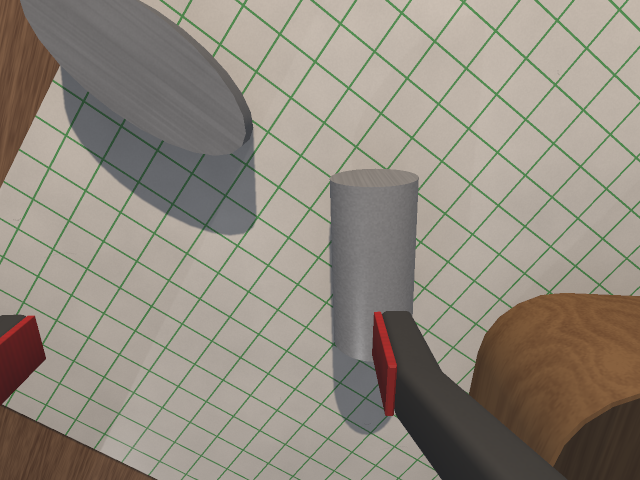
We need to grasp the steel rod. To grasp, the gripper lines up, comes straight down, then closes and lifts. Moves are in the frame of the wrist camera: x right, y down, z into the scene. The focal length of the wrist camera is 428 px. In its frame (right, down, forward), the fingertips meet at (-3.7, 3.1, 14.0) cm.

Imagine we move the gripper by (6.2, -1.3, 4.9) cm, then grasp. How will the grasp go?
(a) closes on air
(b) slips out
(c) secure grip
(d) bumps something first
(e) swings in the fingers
b

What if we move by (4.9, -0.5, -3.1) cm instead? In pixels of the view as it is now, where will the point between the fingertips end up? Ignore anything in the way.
(368, 342)

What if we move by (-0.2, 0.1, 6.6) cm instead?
(238, 305)

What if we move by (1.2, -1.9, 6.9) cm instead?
(268, 265)
